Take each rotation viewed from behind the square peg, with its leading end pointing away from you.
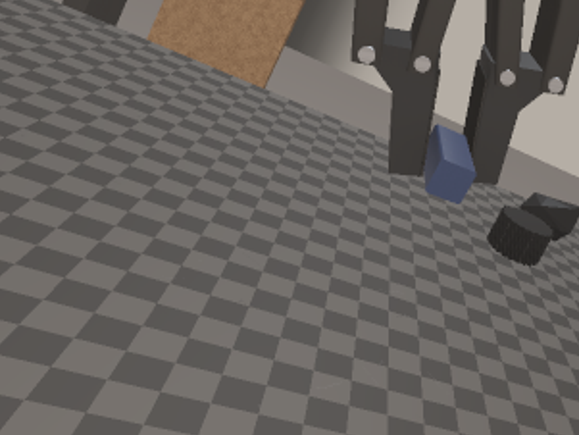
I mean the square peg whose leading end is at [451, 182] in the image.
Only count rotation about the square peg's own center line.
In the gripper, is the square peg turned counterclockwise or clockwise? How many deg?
Counterclockwise, 16.9 degrees
